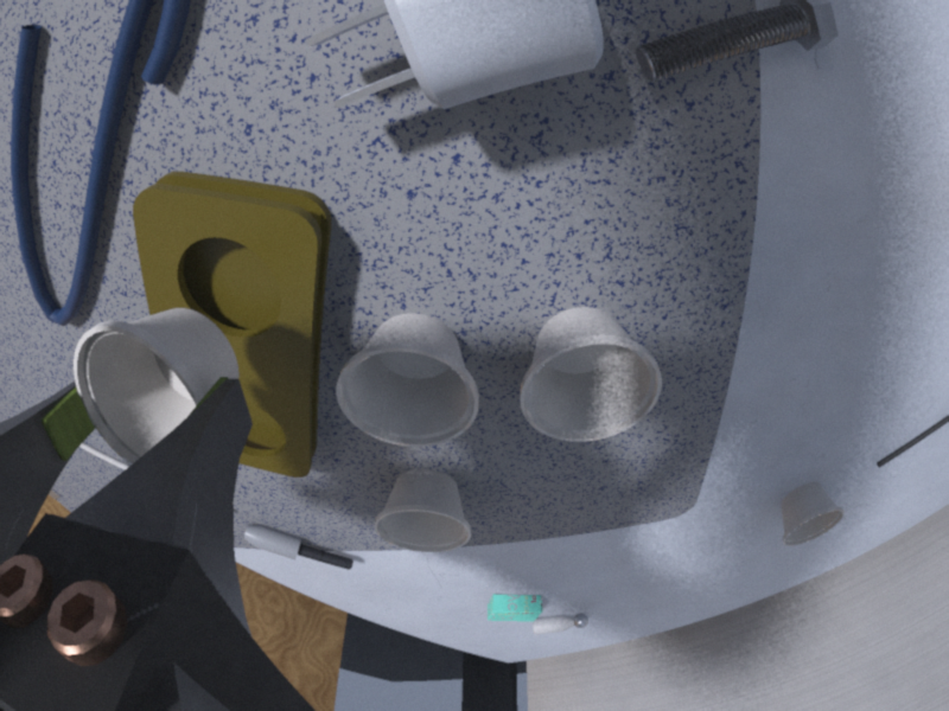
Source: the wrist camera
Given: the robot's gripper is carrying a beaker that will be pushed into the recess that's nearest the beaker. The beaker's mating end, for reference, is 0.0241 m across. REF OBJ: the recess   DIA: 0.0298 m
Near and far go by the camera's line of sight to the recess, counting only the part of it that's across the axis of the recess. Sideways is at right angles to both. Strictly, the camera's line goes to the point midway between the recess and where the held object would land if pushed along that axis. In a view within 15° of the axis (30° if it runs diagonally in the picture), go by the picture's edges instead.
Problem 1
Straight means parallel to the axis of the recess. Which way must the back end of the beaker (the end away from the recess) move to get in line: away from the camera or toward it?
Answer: Away from the camera
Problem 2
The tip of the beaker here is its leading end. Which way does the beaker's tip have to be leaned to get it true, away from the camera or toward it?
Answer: Toward
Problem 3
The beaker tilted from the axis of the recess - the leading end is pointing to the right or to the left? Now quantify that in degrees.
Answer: right, 12°
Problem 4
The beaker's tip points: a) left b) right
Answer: b
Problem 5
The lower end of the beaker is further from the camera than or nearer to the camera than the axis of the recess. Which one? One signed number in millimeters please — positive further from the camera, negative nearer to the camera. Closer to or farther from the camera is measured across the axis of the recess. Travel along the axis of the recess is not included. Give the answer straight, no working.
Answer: 1.8
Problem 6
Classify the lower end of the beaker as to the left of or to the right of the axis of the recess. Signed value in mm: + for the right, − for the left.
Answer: 2.5
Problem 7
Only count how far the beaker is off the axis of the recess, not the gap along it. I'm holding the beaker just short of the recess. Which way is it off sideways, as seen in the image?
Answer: Right.
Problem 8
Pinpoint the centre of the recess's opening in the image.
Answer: (227,290)
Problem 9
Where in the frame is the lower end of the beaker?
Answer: (193,359)
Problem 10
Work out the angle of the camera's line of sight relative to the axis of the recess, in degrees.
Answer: 44°
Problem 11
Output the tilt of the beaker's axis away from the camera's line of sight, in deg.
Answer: 47°
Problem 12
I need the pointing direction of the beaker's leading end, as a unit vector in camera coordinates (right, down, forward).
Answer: [0.07, -0.47, 0.88]
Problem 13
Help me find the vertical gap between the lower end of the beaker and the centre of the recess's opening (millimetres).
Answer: 21.9 mm
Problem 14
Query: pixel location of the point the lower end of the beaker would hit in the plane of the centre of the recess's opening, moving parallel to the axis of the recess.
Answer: (231,300)
